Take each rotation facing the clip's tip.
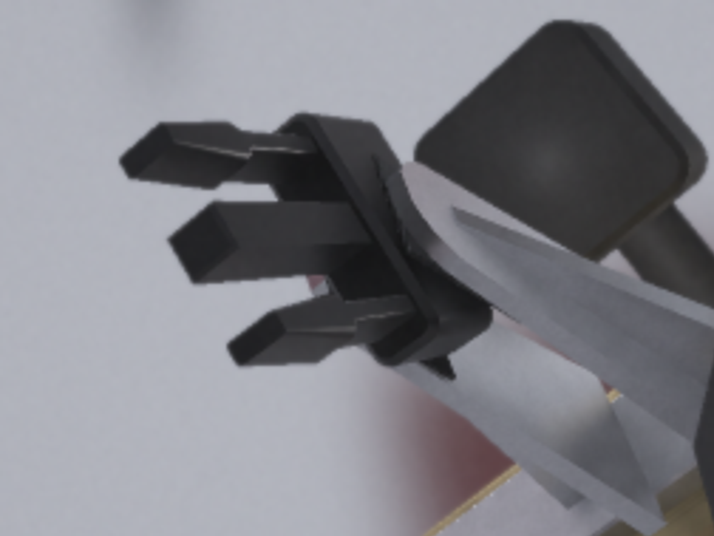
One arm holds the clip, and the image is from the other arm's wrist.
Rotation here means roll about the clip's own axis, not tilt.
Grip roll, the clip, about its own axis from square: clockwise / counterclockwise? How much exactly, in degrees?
4.5 deg clockwise
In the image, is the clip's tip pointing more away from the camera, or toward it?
toward
